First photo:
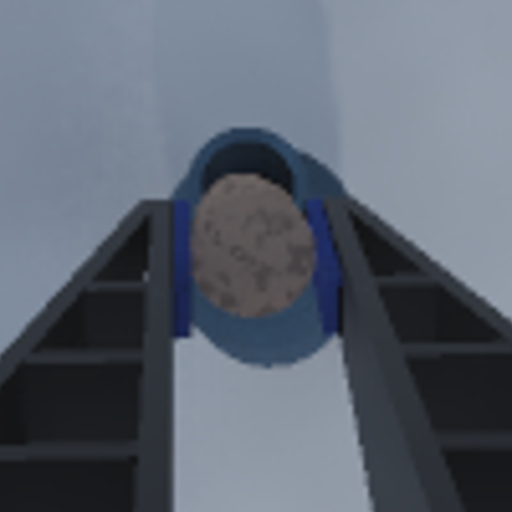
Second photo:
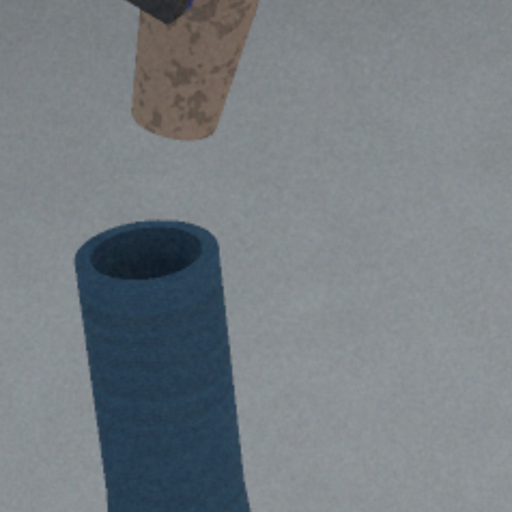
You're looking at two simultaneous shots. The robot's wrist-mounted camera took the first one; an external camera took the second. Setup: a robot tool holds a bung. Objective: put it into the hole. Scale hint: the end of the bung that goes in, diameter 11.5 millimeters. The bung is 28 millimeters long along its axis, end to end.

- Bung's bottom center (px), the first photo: (241, 210)
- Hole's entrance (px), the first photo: (247, 186)
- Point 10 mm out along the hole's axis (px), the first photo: (244, 174)
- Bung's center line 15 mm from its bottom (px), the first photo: (247, 232)
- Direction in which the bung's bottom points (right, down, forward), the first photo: [-0.05, -0.05, 1.00]
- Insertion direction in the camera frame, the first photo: [0.03, 0.23, 0.97]
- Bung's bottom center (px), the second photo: (174, 119)
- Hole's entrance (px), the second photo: (146, 253)
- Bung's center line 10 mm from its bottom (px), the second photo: (192, 30)
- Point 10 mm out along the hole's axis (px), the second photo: (135, 166)
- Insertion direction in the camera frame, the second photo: [0.08, 0.89, 0.45]
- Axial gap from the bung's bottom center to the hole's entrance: 0.0158 m
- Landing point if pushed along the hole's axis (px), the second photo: (190, 258)
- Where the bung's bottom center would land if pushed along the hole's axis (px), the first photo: (246, 227)
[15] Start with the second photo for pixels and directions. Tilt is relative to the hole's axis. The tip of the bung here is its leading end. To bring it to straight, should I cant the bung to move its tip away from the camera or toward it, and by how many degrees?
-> Tip toward the camera, 4°
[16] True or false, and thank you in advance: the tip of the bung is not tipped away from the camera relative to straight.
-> False
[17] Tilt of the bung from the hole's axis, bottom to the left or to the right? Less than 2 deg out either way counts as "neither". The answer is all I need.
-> Left
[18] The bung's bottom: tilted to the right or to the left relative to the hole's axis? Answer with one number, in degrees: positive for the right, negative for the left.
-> -16
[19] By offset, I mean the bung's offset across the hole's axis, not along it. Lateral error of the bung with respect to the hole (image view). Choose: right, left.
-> Right
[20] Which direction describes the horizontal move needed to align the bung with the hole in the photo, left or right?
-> Left
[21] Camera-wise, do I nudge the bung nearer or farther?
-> farther
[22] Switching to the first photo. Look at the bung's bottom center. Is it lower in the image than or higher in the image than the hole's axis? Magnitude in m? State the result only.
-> Lower, 0.0051 m
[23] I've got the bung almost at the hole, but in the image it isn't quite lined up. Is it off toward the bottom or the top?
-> bottom
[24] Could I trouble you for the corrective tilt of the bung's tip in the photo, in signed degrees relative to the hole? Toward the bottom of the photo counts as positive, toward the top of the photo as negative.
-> +16°
